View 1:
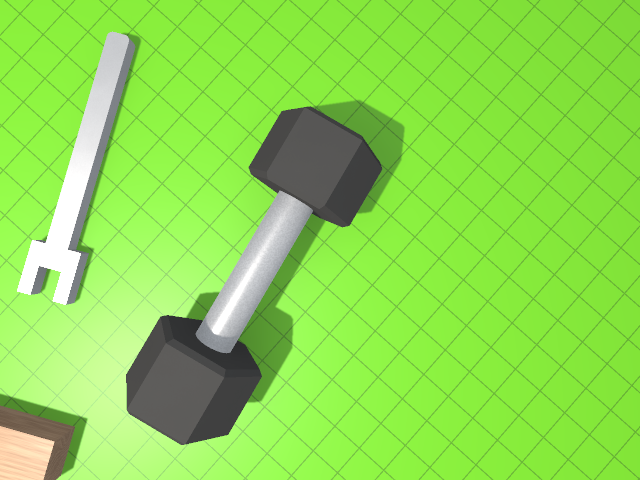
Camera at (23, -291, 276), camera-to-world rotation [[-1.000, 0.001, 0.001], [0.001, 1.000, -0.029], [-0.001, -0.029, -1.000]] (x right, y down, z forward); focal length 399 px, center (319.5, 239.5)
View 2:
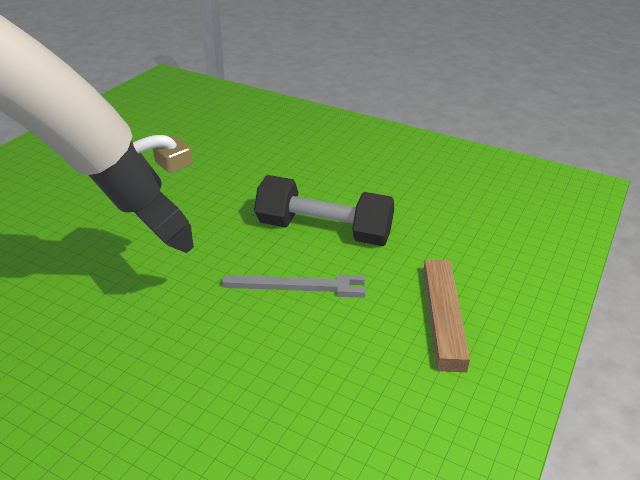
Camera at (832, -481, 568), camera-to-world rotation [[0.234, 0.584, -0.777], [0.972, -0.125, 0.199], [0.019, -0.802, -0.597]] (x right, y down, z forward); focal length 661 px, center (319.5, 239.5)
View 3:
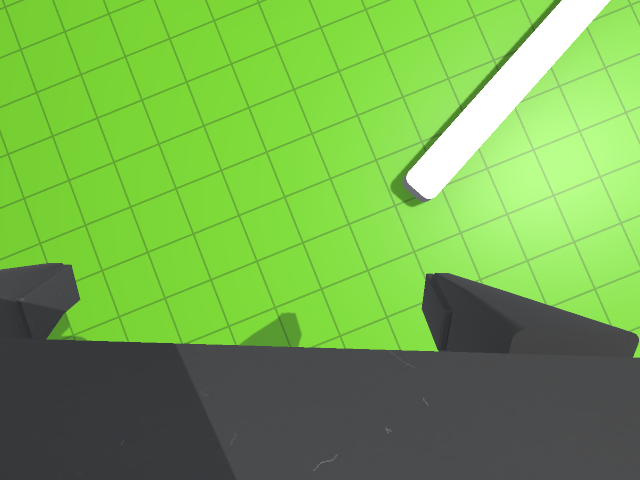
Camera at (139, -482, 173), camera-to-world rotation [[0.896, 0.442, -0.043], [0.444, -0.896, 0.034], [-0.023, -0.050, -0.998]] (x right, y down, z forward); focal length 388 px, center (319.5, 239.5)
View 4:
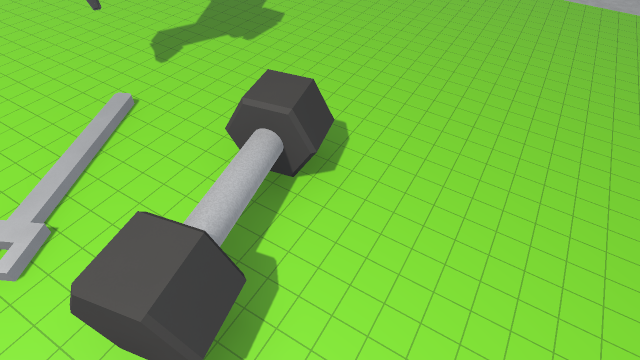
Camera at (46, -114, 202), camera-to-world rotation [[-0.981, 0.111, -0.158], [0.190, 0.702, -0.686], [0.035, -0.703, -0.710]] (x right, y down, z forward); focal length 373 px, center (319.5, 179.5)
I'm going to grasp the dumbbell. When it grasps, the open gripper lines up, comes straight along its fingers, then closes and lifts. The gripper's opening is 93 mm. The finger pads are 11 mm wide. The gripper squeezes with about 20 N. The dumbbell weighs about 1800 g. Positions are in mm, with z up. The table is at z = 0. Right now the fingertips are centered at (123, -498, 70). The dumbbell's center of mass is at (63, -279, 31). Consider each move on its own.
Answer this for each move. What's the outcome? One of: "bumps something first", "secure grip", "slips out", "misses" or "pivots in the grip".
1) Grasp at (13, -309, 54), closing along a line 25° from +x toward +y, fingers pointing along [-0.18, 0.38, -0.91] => slips out
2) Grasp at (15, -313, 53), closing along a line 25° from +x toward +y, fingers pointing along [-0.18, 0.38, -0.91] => slips out
